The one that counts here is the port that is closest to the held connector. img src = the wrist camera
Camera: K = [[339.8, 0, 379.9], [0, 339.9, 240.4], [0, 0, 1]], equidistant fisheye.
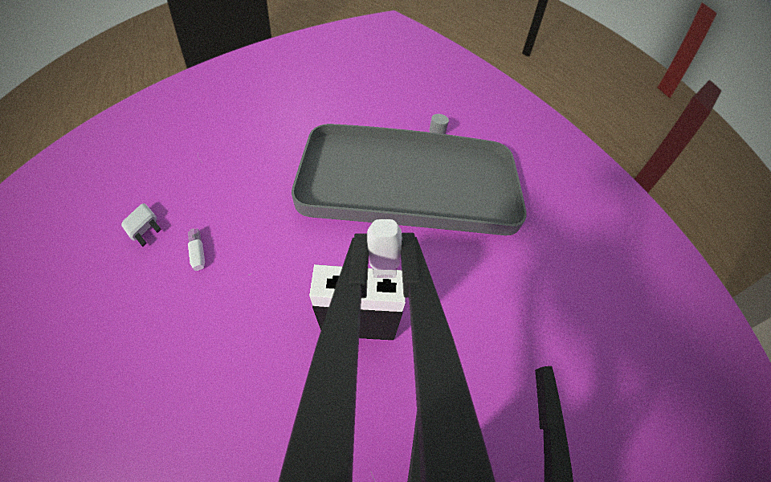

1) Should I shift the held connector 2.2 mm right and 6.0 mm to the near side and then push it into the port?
No. That move goes the wrong way. Swing the held connector's rear end 3° right and 4° to the far side, pivoting on its tip. Roll it 3° clockwise, as seen from its rear end. Move the held connector 2.2 mm right and 6.0 mm to the far side. Then slide it straight in.
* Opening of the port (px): [386, 287]
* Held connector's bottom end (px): [384, 272]
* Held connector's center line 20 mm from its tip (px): [384, 254]
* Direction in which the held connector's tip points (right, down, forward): [0.02, 0.48, 0.88]
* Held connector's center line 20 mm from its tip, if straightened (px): [387, 252]
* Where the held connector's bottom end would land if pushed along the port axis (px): [381, 295]
